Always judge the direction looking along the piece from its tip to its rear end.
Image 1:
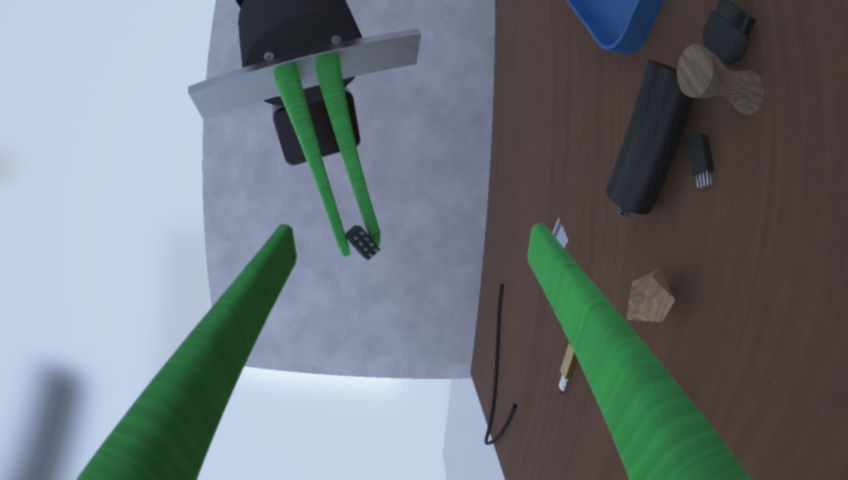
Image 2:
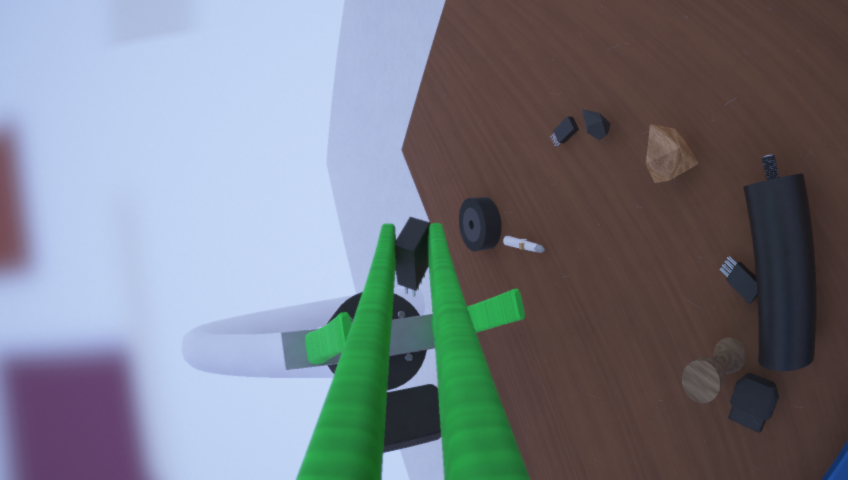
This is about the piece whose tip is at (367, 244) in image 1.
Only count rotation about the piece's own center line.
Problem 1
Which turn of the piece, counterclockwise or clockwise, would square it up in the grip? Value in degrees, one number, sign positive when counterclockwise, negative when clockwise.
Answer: -24
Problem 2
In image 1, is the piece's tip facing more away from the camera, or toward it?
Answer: Toward
